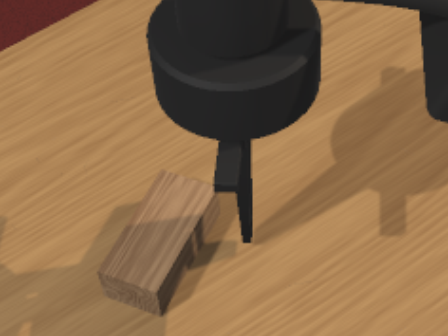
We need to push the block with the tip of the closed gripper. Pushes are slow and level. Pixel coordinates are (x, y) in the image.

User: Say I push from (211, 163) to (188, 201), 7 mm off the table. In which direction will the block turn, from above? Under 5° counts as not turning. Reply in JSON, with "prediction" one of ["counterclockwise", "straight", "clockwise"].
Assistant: {"prediction": "straight"}
